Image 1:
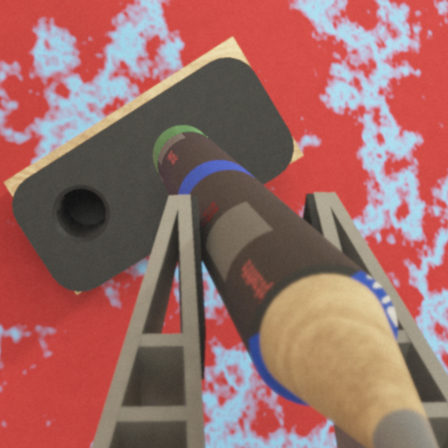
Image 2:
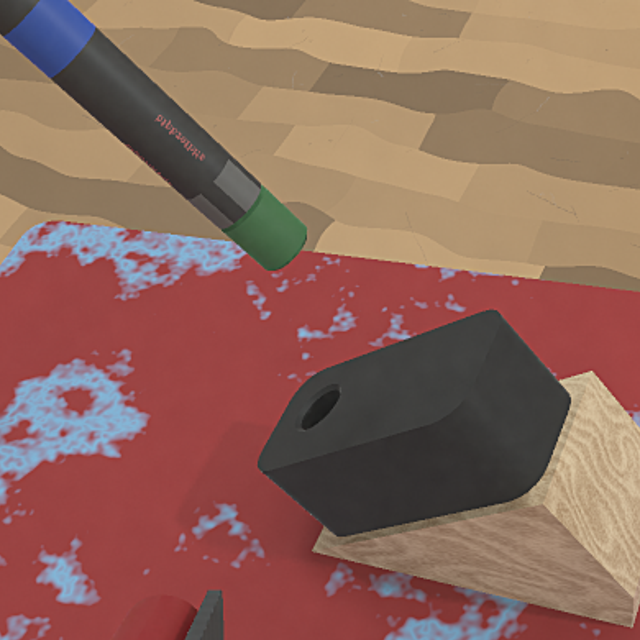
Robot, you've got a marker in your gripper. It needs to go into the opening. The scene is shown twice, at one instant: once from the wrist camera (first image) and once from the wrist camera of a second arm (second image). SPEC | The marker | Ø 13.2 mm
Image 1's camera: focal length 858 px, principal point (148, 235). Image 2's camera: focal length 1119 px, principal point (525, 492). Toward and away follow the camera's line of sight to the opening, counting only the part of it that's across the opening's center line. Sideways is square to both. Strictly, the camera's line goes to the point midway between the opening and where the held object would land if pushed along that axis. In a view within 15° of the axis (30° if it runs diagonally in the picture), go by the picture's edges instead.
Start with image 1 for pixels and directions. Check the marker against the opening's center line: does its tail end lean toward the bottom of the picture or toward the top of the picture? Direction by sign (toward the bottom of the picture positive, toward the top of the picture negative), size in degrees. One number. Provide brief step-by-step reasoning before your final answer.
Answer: Leading end at (181, 154)
50 mm back along its center line: (212, 193)
If it were straight, that would be at (189, 172)
The difference has a component of 20.9 px toward the bottom of the picture
At about 5.97 px/mm, that's 20.9 / 5.97 = 3.5 mm
Its tail end leans asin(3.5 / 50) = 4° that way, so its leading end points toward the top of the picture
So: 4
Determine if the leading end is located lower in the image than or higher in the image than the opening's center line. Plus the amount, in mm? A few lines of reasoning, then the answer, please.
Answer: Leading end at (181, 154), opening at (80, 213)
Gap along the axis ≈ 40.7 mm
Pushed straight in, it lands at (178, 144)
Its miss has a component of 69.0 px toward the top of the picture
Scale that way ≈ 3.66 px/mm
Offset = 69.0 / 3.66 = 18.9 mm
So: Higher, 18.9 mm
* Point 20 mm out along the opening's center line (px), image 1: (73, 224)
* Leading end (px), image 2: (288, 250)
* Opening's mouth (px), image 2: (317, 407)
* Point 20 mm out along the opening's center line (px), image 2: (262, 355)
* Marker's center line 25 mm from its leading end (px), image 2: (201, 171)
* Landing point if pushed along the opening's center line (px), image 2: (407, 372)
